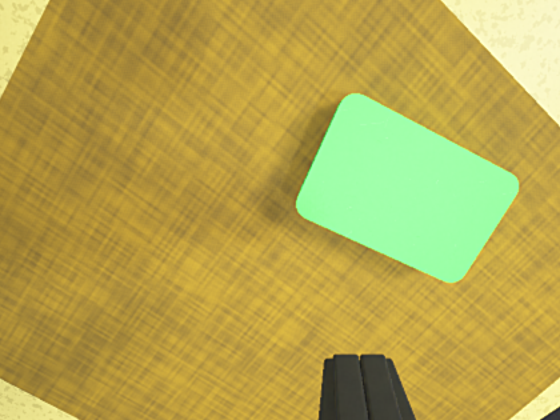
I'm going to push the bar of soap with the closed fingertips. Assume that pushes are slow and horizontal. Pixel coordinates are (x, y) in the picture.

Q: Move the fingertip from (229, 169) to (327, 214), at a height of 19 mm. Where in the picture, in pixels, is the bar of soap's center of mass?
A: (401, 191)

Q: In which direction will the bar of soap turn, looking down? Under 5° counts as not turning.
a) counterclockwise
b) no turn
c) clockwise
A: a
